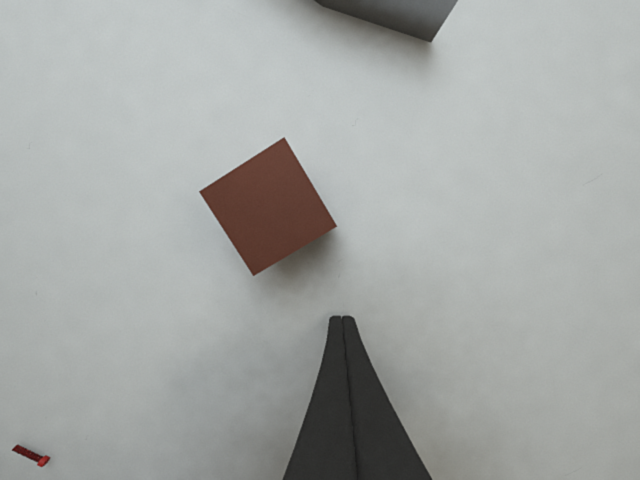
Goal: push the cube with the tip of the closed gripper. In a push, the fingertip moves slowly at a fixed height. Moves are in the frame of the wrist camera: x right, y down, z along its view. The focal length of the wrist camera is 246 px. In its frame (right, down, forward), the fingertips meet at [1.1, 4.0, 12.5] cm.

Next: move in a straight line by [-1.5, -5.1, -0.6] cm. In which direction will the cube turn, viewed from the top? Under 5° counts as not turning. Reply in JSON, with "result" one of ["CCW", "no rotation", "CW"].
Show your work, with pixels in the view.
The push goes from [341, 318] to [312, 215].
In the view, it goes mostly up.
The center of mass is at [277, 209]. Projected to the push's height, it's at [282, 209].
The push's line passes right of the center of mass.
Pushing up, right of the center of mass, turns it counterclockwise.
Answer: {"result": "CCW"}

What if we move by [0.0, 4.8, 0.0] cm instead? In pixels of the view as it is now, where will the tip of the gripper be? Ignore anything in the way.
[341, 412]

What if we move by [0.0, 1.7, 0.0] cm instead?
[340, 351]
